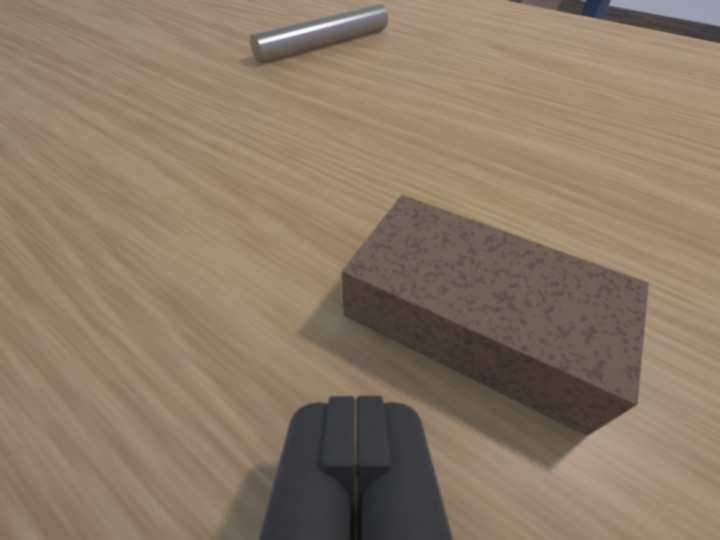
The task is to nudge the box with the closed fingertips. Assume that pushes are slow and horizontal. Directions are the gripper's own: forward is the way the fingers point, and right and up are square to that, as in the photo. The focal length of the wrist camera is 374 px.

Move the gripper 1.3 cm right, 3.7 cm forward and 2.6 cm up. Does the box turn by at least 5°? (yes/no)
yes

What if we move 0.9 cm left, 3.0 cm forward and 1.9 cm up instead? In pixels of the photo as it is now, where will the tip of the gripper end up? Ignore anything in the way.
(325, 315)

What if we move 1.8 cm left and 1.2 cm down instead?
(280, 488)

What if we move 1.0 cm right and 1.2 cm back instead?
(408, 486)
